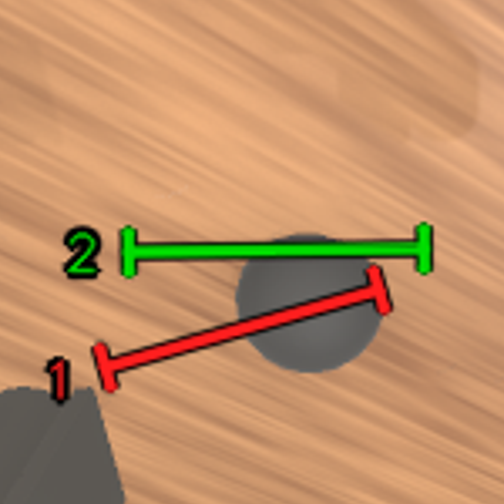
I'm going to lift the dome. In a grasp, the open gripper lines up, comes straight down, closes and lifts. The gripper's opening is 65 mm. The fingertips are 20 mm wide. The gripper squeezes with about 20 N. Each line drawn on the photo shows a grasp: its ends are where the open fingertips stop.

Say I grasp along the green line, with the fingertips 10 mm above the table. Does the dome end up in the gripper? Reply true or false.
false
